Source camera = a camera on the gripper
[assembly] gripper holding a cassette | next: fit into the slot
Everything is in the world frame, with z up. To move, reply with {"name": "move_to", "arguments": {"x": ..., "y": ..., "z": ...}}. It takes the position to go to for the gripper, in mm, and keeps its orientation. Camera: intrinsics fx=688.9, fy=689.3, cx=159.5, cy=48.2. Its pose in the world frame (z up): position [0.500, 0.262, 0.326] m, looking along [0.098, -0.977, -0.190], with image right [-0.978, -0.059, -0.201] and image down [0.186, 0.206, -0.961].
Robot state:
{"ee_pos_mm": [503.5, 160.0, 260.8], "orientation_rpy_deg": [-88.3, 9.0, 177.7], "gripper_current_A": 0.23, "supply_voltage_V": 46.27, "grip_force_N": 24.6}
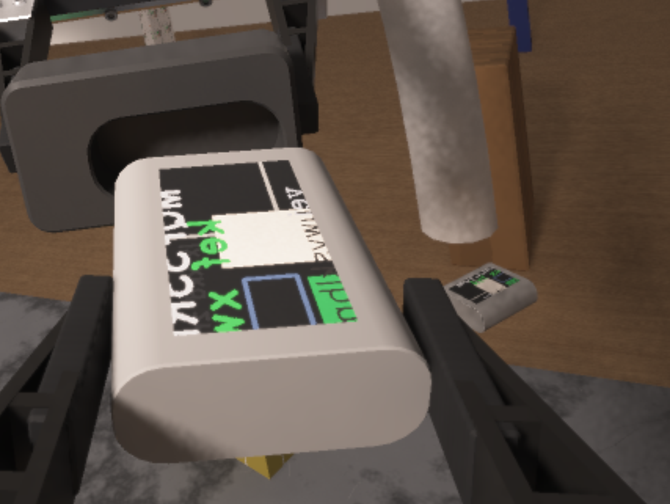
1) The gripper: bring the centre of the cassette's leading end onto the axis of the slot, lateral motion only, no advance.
{"name": "move_to", "arguments": {"x": 511.6, "y": 159.7, "z": 257.6}}

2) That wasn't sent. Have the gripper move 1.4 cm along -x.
{"name": "move_to", "arguments": {"x": 489.5, "y": 160.0, "z": 260.8}}
